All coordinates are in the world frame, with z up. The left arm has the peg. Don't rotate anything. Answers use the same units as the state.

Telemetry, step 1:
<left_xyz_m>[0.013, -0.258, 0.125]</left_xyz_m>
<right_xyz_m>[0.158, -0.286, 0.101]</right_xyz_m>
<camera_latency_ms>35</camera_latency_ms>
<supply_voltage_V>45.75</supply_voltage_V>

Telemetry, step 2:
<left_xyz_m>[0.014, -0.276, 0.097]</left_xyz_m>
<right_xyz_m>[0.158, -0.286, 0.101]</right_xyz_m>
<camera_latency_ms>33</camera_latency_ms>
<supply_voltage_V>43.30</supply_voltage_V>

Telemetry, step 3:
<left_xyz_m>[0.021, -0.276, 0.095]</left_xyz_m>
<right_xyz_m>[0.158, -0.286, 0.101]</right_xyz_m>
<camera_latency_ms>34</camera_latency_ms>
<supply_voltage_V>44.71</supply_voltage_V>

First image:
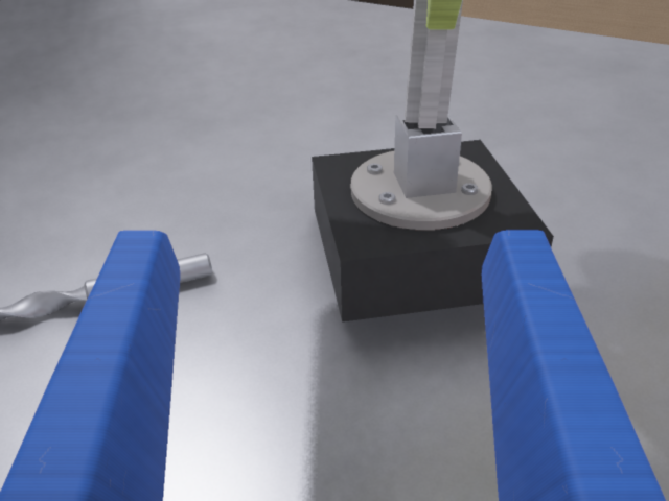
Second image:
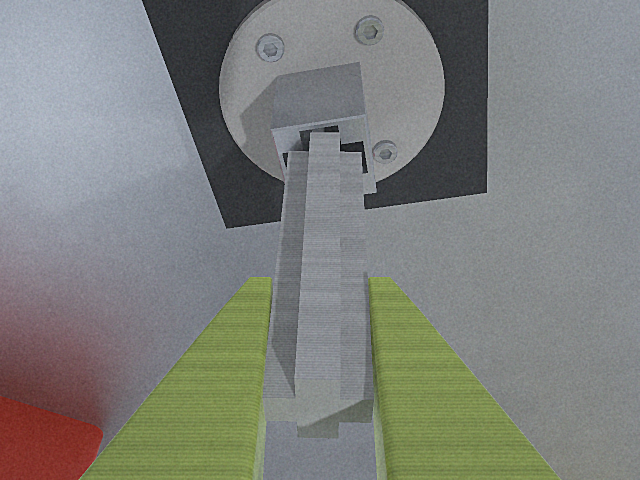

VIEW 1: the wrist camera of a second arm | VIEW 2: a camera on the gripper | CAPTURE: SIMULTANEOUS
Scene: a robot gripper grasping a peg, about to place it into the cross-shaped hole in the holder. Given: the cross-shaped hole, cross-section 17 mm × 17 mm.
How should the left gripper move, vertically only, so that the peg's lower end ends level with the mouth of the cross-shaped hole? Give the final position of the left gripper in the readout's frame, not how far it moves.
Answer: [0.021, -0.276, 0.093]

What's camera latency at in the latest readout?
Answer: 34 ms

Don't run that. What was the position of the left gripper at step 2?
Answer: [0.014, -0.276, 0.097]
